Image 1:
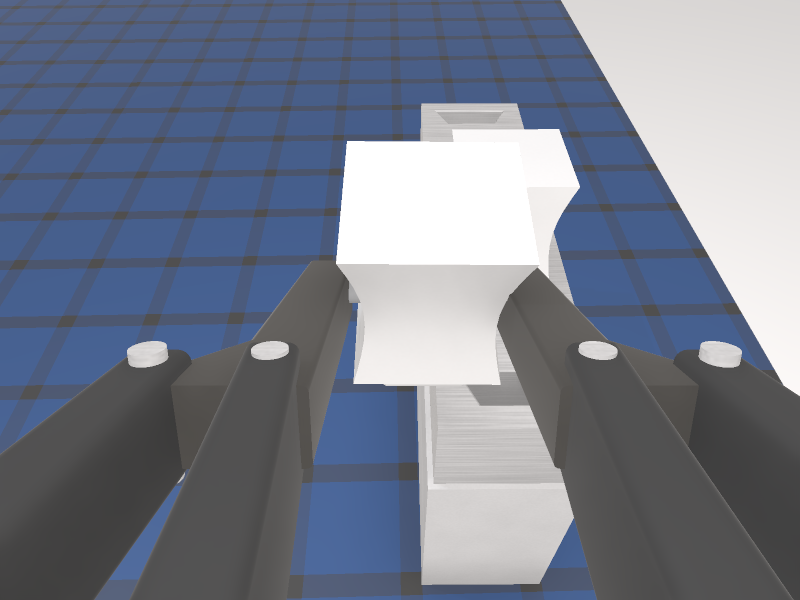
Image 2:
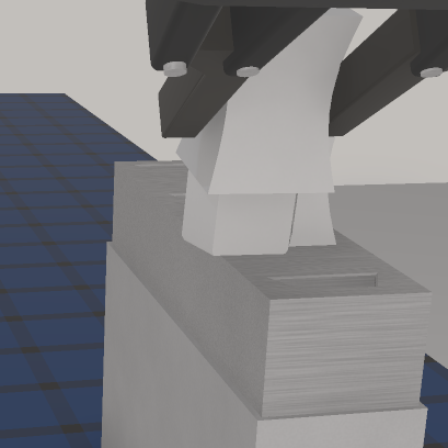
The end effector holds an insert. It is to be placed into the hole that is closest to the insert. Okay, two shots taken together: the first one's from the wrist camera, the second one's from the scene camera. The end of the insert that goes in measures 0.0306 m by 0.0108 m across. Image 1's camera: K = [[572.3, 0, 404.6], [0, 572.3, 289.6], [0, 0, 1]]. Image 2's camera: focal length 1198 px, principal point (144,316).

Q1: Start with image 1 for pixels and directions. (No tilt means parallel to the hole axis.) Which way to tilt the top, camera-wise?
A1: Away from the camera.

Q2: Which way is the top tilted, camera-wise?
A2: Toward the camera.

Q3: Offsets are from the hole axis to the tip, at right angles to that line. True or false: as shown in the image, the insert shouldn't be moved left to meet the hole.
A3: True

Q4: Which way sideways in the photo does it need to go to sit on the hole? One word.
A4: right

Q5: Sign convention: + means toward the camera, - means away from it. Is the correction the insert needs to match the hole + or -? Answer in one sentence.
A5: The correction is -.

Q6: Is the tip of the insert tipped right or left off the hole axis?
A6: Left

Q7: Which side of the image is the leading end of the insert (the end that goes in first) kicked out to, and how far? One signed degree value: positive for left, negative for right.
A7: 2°

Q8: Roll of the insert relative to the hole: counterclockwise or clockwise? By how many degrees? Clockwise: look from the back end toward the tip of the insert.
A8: 0 degrees

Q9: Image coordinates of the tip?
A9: (422,368)

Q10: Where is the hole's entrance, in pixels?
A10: (515,387)

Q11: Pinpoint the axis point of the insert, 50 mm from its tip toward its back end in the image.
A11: (431,246)

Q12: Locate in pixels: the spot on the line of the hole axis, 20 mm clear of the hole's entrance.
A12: (526,342)

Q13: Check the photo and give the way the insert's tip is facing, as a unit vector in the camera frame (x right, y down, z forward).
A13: [-0.01, 0.58, 0.81]

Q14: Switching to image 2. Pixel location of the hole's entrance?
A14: (331,281)

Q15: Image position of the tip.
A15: (243,246)

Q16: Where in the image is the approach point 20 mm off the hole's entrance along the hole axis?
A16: (338,208)

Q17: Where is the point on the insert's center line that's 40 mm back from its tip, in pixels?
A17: (262,96)

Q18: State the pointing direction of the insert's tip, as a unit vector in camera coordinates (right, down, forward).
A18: [-0.08, 0.89, 0.45]

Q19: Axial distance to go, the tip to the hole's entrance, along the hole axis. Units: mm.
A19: 10.9 mm

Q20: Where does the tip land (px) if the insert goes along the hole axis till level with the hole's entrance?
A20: (240,286)

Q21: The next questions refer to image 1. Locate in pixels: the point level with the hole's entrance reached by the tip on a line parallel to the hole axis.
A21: (421,391)

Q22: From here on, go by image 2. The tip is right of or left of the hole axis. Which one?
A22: Left

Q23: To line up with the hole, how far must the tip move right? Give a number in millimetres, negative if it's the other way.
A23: 23.7
